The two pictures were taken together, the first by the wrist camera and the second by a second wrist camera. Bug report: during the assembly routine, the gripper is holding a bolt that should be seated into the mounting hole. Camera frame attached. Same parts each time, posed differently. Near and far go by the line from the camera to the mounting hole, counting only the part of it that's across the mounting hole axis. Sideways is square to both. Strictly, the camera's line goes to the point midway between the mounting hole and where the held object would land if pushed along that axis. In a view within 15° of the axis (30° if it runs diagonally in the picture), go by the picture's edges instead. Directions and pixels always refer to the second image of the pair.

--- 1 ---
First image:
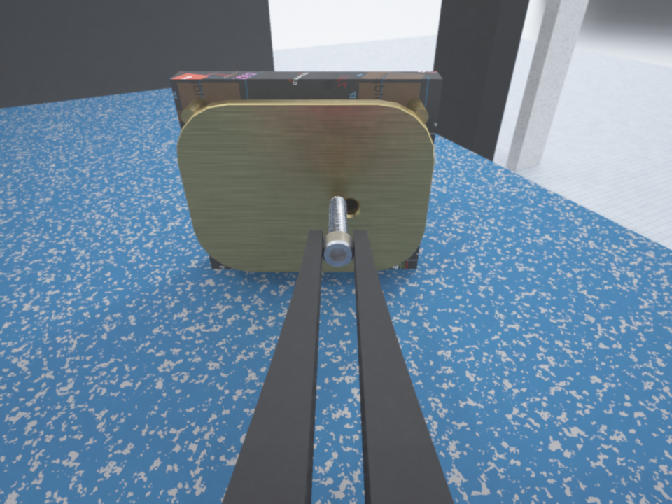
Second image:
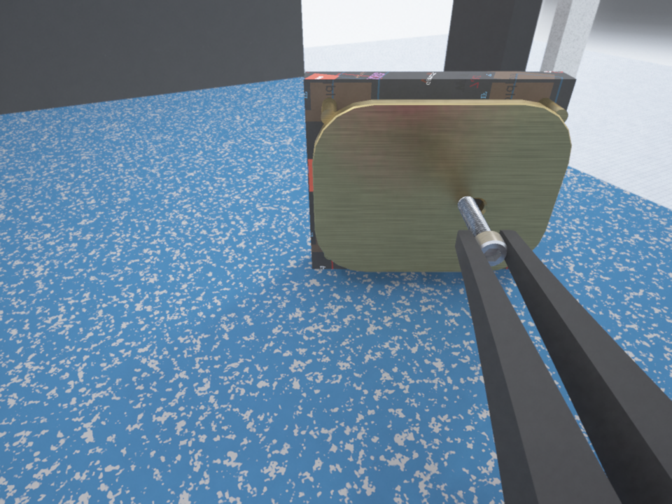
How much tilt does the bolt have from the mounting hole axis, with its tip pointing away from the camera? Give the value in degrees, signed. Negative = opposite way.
0
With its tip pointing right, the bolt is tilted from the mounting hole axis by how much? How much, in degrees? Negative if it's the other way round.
0
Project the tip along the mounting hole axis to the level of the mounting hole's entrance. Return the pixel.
(465, 201)

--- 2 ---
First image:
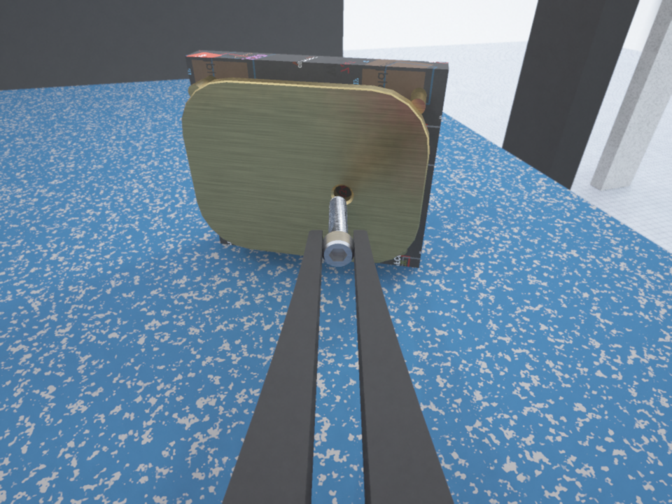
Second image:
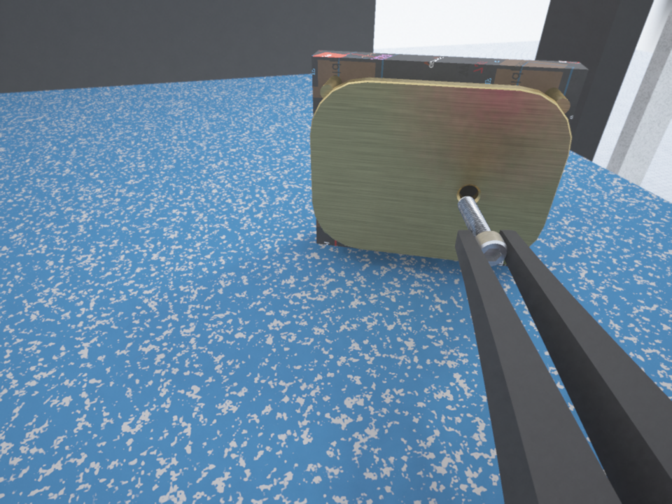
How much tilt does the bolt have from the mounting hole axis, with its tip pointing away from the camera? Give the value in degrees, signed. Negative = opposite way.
-3
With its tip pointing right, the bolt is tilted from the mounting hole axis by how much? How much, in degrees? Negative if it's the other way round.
-11
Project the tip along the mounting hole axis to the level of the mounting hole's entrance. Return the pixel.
(465, 198)

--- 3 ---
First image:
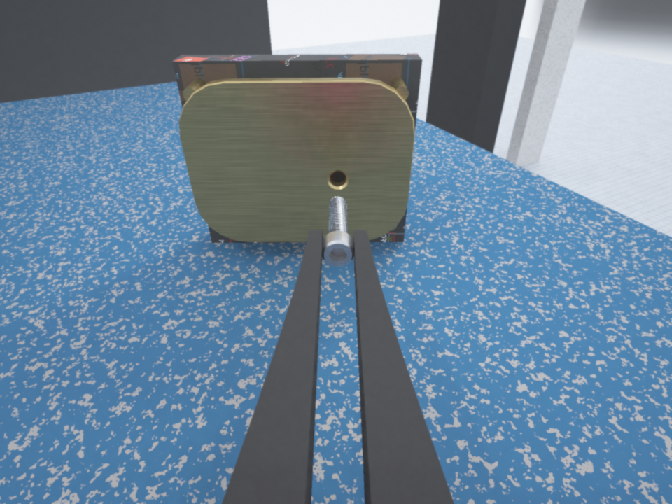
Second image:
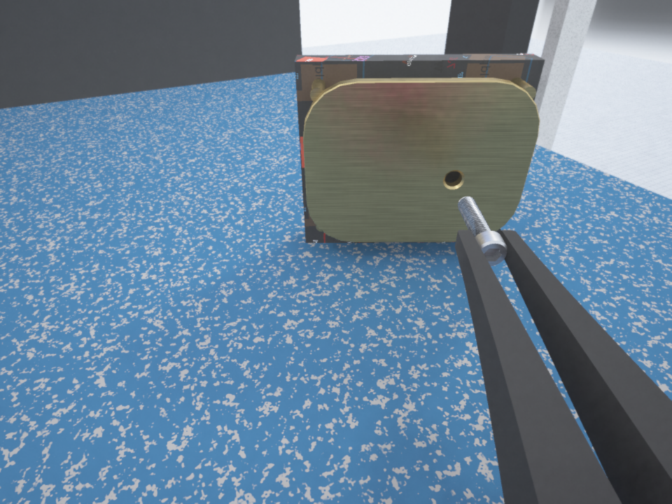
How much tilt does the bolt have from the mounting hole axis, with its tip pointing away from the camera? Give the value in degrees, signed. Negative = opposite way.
0
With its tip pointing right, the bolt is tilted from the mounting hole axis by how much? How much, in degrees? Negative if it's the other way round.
0
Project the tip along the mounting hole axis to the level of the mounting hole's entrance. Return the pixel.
(453, 179)

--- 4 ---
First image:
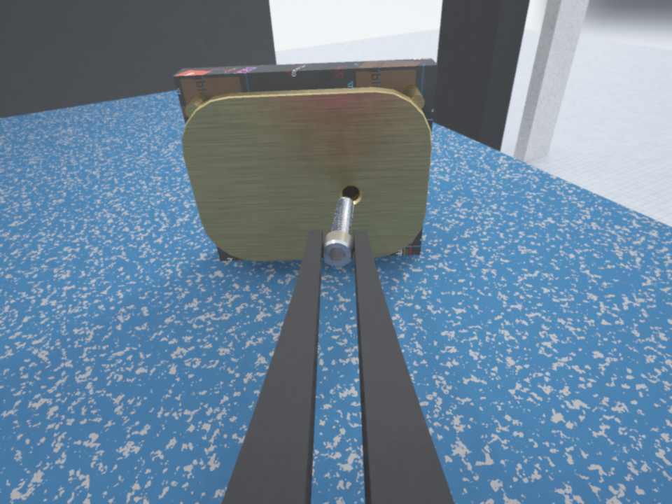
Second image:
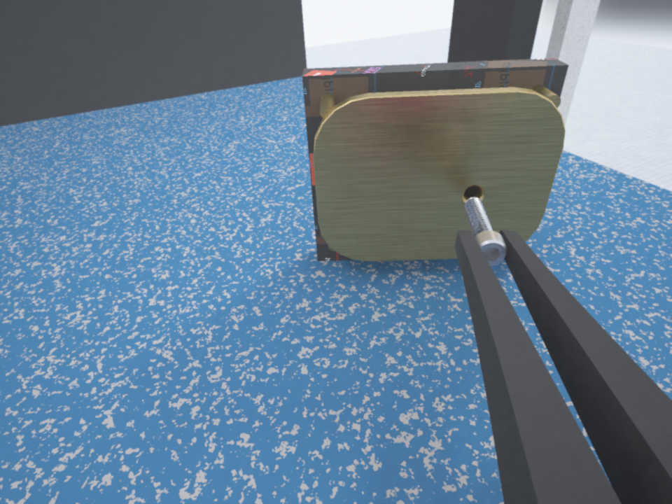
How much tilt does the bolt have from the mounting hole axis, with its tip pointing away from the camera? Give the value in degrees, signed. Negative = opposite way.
4
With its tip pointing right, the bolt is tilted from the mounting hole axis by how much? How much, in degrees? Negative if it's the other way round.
4
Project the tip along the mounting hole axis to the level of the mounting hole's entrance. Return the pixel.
(467, 194)
